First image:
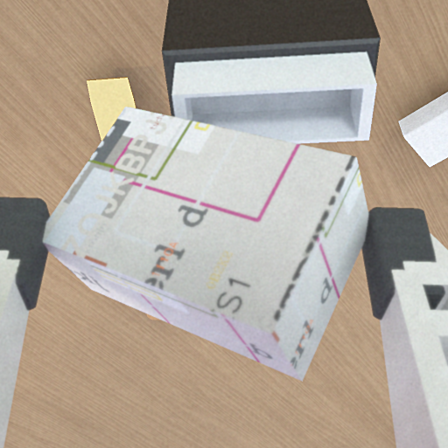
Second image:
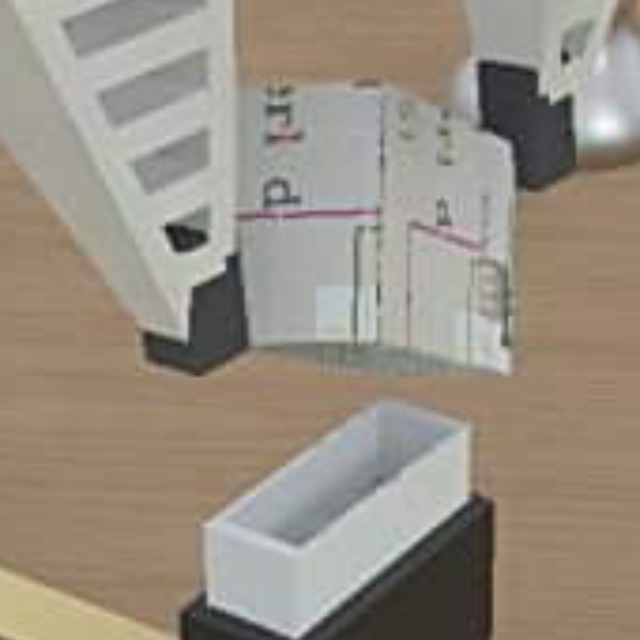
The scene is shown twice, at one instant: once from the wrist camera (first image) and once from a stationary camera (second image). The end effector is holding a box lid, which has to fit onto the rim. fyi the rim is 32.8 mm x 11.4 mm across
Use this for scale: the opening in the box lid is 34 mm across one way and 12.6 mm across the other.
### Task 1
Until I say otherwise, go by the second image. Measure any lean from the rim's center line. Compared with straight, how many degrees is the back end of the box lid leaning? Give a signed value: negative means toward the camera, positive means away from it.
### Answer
+33°
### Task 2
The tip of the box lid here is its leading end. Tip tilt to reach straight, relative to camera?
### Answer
33° away from the camera.
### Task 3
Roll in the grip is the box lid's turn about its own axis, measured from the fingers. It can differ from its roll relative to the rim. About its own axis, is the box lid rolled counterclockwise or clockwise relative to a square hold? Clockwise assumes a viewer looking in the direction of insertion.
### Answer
Counterclockwise
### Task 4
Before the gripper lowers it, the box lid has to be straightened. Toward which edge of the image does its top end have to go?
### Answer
Left
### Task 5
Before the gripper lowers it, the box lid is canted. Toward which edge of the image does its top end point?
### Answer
Right
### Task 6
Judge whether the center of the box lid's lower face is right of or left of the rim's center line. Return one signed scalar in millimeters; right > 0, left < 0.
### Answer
3.1
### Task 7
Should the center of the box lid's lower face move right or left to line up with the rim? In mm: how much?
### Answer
3.1 mm left
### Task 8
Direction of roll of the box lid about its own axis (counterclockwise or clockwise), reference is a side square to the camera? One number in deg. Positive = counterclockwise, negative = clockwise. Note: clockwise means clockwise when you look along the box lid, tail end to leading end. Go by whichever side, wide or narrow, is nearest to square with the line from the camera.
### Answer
-23
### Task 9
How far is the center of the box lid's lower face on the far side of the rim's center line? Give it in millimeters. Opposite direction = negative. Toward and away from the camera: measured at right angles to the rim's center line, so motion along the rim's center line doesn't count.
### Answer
3.9
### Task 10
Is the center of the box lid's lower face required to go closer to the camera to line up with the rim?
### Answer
Yes
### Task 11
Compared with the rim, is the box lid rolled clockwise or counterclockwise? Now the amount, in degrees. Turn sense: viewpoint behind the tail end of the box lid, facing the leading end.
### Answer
11° counterclockwise
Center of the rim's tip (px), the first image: (273, 118)
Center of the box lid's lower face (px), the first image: (245, 163)
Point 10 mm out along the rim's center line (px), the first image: (277, 156)
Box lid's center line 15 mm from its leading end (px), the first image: (199, 243)
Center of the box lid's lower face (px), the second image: (370, 360)
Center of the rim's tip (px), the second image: (341, 473)
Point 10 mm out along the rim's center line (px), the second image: (340, 391)
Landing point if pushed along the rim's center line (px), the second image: (370, 454)
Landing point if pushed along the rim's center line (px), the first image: (243, 117)
